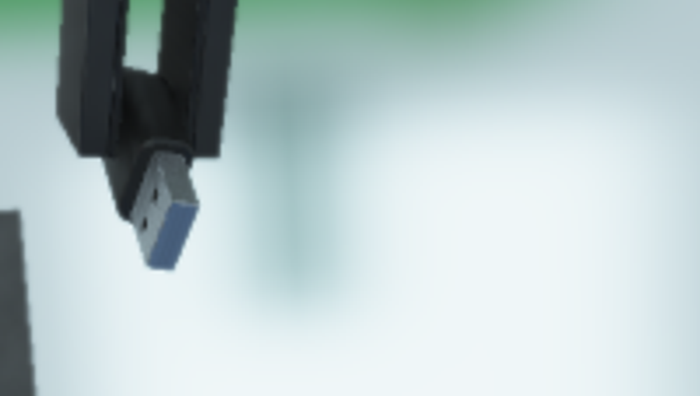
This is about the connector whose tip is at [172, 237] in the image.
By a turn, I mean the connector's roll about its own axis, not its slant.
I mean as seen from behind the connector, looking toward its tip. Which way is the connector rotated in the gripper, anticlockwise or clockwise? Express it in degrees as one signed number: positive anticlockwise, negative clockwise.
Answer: 9
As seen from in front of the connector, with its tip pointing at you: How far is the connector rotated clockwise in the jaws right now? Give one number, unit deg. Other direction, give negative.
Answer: 9
